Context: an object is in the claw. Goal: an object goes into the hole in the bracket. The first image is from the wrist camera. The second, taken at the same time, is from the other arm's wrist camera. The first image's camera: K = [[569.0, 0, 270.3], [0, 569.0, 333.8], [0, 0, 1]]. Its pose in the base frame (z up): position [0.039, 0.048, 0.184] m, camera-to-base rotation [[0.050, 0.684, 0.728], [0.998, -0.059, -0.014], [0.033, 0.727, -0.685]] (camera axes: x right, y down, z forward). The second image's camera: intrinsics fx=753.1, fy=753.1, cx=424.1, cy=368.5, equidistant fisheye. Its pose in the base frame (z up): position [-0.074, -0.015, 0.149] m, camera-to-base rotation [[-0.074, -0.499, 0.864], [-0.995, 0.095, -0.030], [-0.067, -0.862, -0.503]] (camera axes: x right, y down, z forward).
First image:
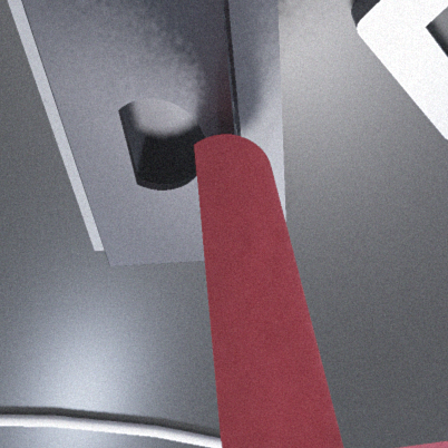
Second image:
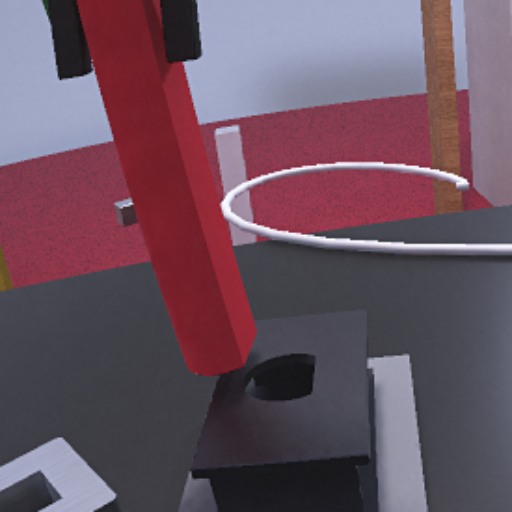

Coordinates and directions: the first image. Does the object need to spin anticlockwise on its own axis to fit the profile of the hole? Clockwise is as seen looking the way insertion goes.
Yes

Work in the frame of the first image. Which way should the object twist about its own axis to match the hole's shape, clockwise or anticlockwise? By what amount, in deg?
3 degrees anticlockwise

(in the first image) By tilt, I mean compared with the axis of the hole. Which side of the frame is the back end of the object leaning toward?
Right

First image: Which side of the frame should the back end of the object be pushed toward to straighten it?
Left

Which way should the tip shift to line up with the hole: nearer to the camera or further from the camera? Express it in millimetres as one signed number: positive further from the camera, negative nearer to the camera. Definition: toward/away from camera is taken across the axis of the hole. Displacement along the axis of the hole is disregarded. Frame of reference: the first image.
-2.4

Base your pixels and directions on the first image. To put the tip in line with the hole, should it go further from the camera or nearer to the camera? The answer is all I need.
Nearer

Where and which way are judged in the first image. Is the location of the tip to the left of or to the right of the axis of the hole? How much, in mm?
19.2 mm right
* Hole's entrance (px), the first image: (156, 147)
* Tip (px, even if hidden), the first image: (225, 177)
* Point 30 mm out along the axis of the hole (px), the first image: (143, 211)
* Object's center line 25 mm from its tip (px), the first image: (233, 232)
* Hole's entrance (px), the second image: (287, 376)
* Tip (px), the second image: (228, 354)
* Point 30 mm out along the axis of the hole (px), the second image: (271, 282)
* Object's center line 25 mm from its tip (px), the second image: (204, 279)
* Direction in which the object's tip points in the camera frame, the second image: [0.17, 0.86, 0.49]
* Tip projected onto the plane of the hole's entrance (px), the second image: (231, 369)
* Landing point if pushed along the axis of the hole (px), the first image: (225, 167)

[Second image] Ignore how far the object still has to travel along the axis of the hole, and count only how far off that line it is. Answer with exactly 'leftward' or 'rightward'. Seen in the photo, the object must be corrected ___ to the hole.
rightward

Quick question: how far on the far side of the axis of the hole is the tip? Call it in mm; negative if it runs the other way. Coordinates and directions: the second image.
10.9
